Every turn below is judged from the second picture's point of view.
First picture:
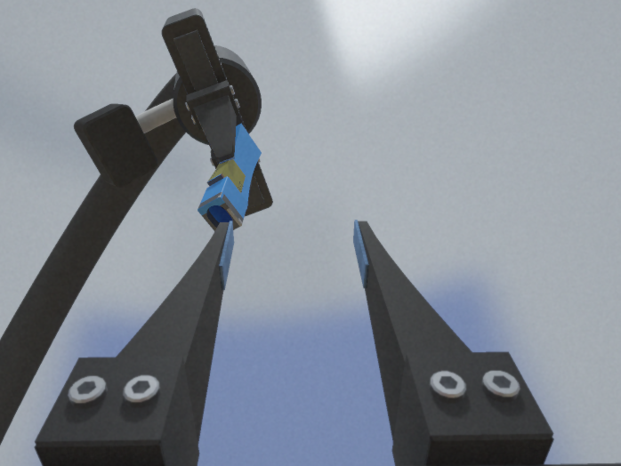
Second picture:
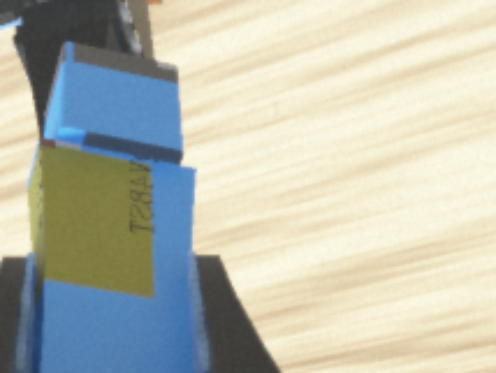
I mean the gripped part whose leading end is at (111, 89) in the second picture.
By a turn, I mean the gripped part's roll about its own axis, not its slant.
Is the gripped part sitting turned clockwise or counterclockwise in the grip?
clockwise
